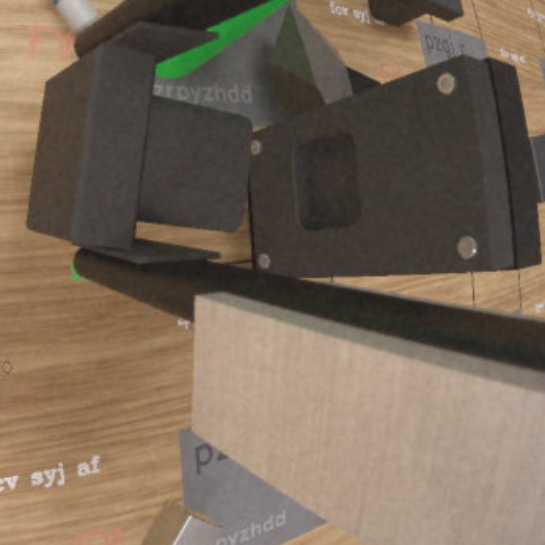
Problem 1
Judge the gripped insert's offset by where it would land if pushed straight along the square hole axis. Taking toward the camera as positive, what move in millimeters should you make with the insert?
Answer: -10 mm
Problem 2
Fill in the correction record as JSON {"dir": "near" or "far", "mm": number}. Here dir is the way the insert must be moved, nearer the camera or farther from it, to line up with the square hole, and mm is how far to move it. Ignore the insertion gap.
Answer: {"dir": "far", "mm": 10}
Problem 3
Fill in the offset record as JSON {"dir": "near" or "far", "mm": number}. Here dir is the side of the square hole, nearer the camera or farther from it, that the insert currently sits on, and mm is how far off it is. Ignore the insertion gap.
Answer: {"dir": "near", "mm": 10}
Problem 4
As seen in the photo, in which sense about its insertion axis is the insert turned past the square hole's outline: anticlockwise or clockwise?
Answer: clockwise
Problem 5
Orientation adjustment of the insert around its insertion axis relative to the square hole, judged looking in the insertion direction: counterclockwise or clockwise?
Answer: counterclockwise
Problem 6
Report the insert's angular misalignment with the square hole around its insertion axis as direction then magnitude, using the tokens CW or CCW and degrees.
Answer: CW 8
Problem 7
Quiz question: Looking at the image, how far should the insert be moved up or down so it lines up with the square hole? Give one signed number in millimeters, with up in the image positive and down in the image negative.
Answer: -2 mm
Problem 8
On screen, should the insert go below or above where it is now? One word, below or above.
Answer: below
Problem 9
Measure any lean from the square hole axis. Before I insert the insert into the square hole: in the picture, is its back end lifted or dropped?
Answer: Lifted
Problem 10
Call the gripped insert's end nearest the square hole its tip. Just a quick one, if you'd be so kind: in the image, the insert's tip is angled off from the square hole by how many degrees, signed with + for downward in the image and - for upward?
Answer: +8°
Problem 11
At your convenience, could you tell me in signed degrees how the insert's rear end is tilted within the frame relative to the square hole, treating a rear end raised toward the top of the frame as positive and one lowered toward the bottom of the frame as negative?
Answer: +8°
